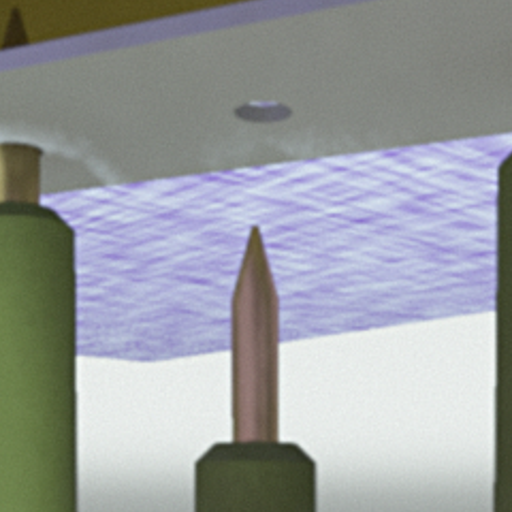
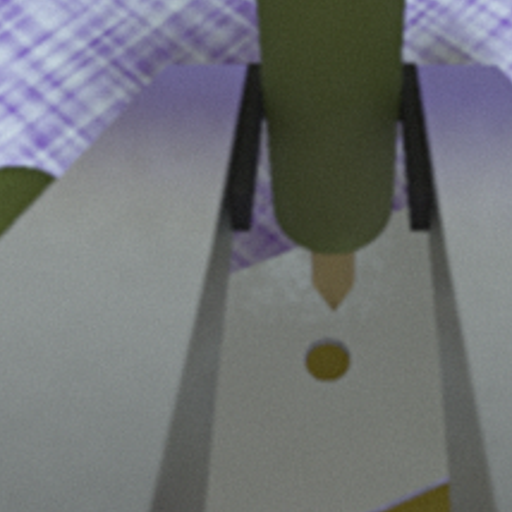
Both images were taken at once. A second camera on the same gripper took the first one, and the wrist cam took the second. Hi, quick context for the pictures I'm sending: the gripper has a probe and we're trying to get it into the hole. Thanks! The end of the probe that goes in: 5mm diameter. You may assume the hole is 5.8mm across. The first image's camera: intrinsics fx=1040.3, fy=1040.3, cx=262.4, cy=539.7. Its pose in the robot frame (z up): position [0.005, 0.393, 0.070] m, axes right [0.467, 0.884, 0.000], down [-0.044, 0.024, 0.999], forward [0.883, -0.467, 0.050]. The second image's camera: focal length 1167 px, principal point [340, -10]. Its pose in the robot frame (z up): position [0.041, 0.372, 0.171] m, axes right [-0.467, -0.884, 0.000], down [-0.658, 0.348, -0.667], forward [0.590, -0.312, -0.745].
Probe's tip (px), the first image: [255, 225]
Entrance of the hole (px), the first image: [263, 112]
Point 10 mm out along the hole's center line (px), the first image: [263, 215]
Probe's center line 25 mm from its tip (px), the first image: [255, 474]
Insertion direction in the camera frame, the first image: [0.00, -1.00, -0.05]
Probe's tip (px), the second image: [333, 308]
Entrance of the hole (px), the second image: [327, 359]
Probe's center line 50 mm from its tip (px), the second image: [331, 37]
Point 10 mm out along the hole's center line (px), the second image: [327, 322]
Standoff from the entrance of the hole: 0.0106 m
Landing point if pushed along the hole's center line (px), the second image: [334, 347]
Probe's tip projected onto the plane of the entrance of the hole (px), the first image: [255, 118]
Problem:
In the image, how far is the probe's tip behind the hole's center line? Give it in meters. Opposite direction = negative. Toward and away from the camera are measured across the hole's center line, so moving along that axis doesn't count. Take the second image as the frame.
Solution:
0.0015
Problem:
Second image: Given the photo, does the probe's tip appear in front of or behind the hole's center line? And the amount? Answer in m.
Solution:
Behind, 0.0015 m
